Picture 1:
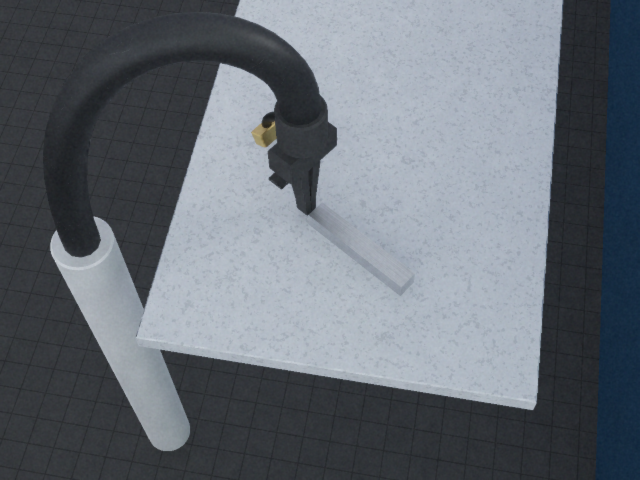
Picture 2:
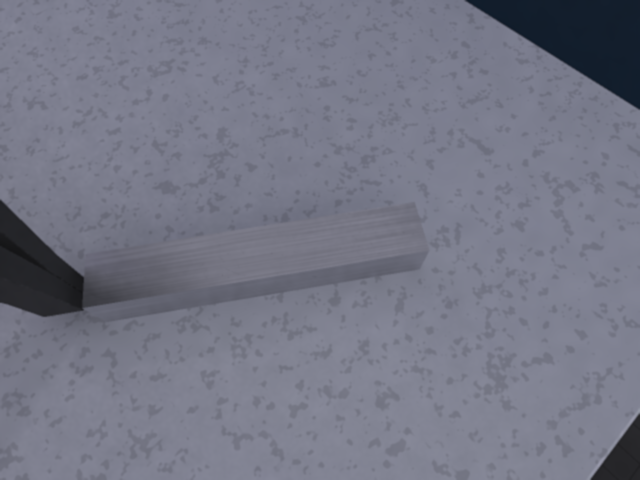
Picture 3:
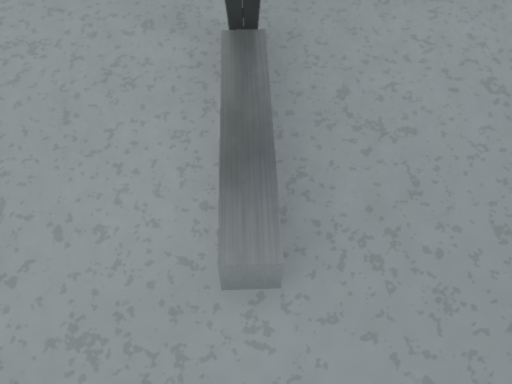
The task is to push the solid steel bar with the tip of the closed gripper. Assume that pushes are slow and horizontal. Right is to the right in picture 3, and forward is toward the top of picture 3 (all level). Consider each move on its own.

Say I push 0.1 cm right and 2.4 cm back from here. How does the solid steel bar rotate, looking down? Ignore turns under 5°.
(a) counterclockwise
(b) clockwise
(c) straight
c

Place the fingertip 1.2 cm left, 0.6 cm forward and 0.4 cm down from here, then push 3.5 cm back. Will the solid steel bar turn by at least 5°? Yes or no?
No

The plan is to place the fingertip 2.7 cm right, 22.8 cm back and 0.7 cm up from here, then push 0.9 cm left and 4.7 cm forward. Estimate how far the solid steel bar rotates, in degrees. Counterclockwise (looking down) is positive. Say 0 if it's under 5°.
0

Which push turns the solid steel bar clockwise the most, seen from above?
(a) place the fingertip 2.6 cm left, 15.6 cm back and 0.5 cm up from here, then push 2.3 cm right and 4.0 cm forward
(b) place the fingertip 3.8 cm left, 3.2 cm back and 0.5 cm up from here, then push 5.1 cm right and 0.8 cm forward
(b)

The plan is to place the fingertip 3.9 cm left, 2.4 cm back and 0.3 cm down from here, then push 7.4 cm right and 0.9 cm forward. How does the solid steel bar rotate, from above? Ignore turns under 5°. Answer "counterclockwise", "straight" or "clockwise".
clockwise

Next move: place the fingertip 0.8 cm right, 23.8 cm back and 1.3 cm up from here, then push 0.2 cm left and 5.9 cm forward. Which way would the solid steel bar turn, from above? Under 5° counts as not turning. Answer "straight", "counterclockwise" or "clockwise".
straight

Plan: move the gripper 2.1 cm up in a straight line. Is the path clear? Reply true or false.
true
